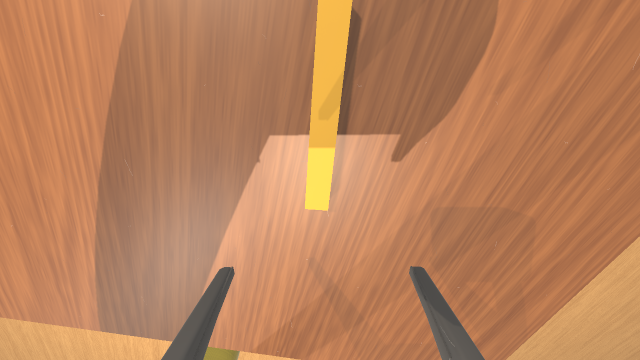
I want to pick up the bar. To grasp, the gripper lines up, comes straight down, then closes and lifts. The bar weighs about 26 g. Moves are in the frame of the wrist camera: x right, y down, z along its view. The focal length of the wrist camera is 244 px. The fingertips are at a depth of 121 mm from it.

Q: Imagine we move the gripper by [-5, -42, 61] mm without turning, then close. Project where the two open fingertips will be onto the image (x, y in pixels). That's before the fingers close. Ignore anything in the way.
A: [256, 183] and [373, 182]

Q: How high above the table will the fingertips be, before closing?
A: 4 mm

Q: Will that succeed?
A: Yes
